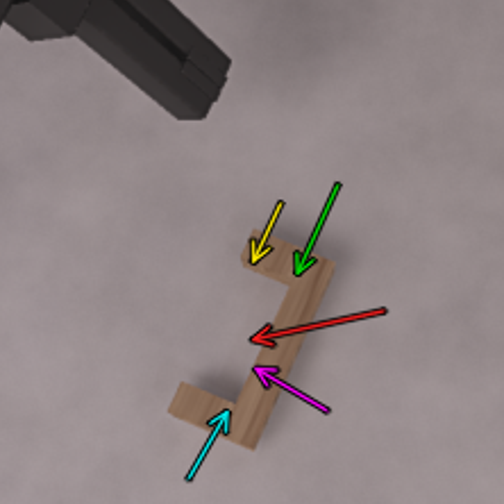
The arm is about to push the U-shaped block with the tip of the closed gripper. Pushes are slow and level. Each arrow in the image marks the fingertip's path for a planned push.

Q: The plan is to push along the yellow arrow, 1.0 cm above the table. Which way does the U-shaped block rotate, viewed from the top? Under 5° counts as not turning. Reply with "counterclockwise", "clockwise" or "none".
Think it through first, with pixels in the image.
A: The push goes from [280, 203] to [253, 261].
In the image, it goes mostly down.
The center of mass is at [265, 344].
The push's line passes left of the center of mass.
Pushing down, left of the center of mass, turns it counterclockwise.
Answer: counterclockwise
